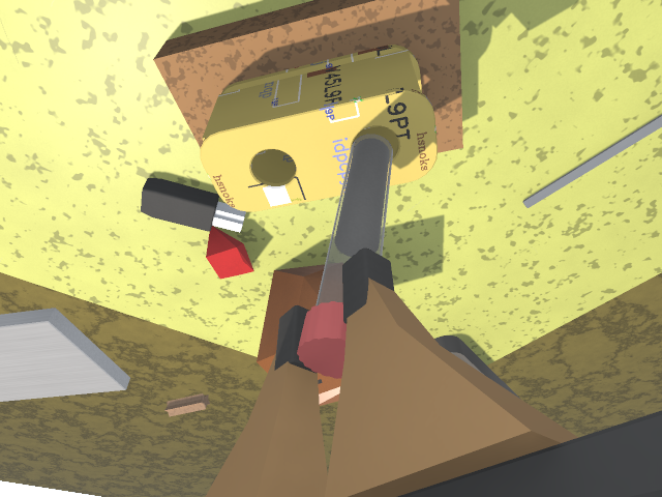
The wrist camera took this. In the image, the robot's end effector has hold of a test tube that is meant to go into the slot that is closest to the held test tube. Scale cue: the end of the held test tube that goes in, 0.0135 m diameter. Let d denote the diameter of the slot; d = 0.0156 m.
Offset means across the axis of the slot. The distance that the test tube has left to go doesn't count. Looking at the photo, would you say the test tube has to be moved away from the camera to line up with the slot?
Yes

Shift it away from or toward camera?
Away

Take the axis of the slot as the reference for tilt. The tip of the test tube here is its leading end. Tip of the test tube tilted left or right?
Right

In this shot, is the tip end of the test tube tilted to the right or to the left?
It's tilted to the right.

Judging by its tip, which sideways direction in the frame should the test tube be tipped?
Left

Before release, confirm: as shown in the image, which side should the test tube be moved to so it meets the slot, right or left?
Right

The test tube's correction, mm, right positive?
1 mm

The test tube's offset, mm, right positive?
-1 mm
